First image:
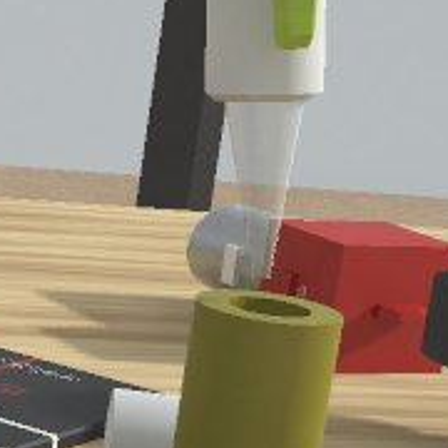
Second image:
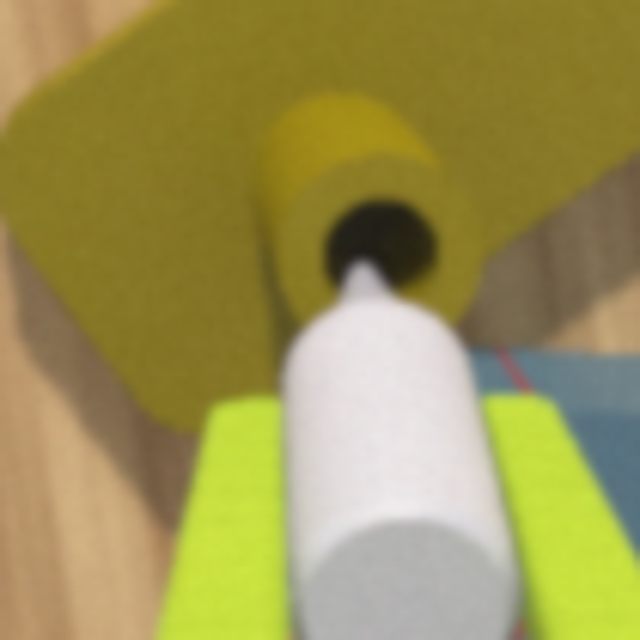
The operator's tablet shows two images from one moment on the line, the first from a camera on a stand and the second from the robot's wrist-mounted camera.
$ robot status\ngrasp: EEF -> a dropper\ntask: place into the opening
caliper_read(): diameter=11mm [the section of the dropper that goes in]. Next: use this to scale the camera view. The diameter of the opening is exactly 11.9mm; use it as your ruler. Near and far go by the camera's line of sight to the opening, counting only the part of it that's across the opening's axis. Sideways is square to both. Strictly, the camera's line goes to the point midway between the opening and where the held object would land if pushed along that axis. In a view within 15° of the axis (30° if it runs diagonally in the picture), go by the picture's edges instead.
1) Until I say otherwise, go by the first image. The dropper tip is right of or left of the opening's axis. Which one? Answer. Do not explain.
Left
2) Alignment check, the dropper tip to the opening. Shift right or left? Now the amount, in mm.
Right, 2 mm
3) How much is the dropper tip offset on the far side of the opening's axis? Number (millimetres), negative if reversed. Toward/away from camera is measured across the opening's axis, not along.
+2
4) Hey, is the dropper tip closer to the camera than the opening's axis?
No
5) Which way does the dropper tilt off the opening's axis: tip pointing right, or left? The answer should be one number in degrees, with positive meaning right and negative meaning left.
+8
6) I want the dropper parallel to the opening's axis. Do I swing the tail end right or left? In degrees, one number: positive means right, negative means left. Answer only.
+8
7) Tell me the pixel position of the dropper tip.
[261, 278]
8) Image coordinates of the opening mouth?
[269, 306]
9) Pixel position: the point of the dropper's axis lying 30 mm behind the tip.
[264, 61]
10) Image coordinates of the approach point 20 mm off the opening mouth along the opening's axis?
[292, 165]
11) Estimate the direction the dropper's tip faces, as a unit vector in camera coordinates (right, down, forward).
[0.02, 0.98, 0.21]
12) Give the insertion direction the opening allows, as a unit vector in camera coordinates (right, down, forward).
[-0.12, 0.96, 0.27]
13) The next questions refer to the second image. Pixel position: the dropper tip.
[362, 275]
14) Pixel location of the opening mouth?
[381, 255]
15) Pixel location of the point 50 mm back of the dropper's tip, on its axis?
[396, 531]
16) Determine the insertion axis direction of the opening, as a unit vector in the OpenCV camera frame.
[-0.09, -0.10, 0.99]
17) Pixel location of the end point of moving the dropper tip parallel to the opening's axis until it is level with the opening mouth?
[357, 266]
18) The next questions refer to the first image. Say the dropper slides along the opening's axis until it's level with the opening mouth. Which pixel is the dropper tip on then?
[257, 302]
